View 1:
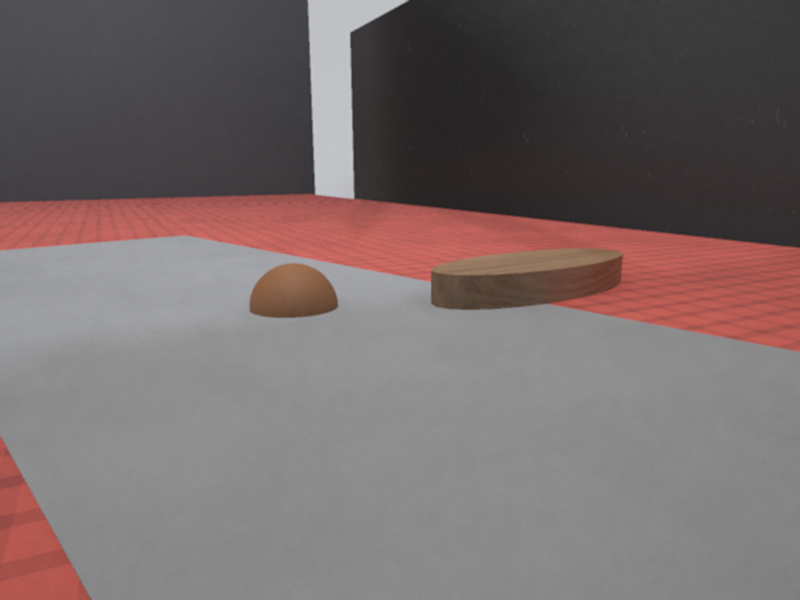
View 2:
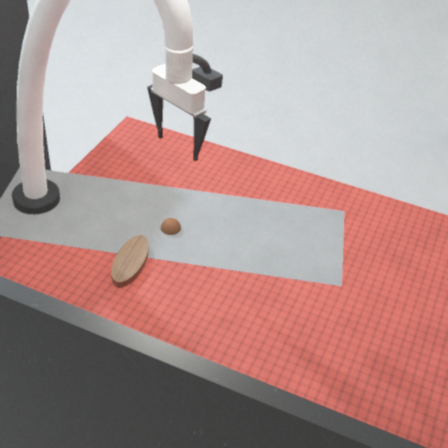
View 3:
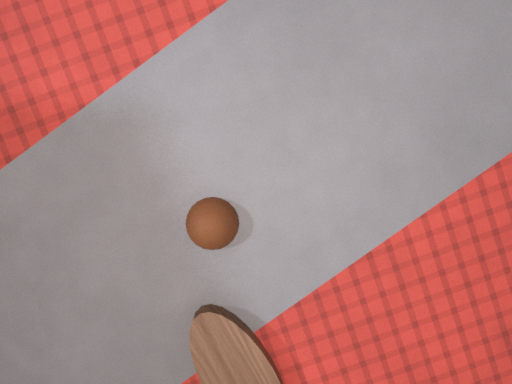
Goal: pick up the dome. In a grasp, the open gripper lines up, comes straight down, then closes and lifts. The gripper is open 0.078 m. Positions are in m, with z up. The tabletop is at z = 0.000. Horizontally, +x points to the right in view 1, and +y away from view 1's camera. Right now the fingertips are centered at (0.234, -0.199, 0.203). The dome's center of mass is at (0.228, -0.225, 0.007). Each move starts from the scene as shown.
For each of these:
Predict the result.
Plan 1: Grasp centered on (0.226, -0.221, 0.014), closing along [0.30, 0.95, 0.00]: It slips out of the fingers as they lift.
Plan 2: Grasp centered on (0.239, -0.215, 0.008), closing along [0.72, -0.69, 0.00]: It slips out as the fingers close.
